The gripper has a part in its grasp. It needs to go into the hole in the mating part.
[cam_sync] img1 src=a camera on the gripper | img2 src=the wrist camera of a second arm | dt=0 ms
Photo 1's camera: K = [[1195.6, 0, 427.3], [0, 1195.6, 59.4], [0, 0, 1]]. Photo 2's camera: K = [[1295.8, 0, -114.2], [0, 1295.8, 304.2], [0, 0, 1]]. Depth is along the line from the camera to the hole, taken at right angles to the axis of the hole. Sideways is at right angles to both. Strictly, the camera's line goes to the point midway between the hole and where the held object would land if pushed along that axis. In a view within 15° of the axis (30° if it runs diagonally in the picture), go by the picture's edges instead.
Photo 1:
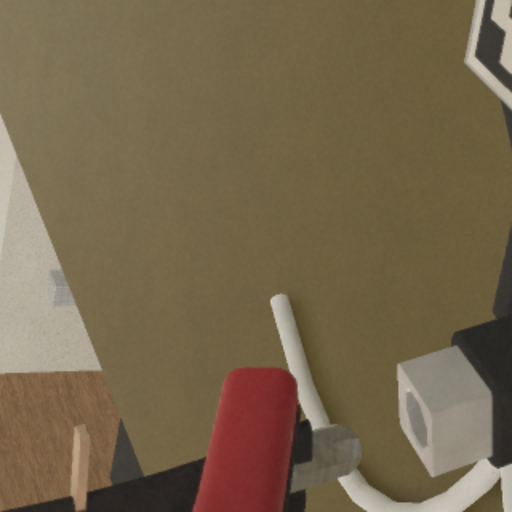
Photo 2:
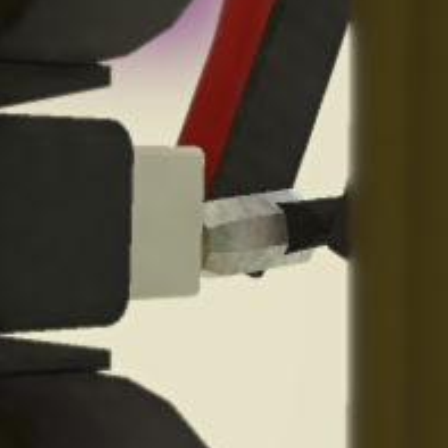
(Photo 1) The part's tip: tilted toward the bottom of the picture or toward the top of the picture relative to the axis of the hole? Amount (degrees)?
1° down

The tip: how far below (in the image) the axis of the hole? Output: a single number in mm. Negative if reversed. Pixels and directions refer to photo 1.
0.5

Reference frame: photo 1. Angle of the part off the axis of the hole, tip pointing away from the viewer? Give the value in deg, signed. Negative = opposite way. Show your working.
If it were straight, the part would be seen about 77° from end-on
It's seen about 66° from end-on
Its rear end leans 77 - 66 = 11° toward the viewer, so its tip points away from the viewer
Answer: 11

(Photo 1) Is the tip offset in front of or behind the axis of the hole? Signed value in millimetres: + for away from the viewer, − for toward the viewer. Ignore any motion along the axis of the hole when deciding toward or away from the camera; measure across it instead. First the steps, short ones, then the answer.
Photo 1: tip at [353, 445], hole at [415, 419]
Photo 2: tip at [191, 242], hole at [146, 220]
Let g be the gap along the axis, d the offset away from photo 1's camera, and s the offset downward in photo 1
s ≈ 0.5 mm
In photo 1 it looks 7.5 mm out along the axis: 0.96 g + 0.28 d = 7.5
In photo 2 it looks 3.1 mm out along the axis: 0.7 g - 0.52 d - 0.49 s = 3.1
Solving: g = 7.0 mm, d = 2.9 mm
Answer: 2.9
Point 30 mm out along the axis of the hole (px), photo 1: [150, 508]
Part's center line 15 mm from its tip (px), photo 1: [228, 483]
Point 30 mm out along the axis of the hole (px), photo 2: [415, 218]
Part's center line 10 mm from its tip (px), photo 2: [298, 225]
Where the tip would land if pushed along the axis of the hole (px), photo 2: [120, 244]
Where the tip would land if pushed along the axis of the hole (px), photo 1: [409, 426]
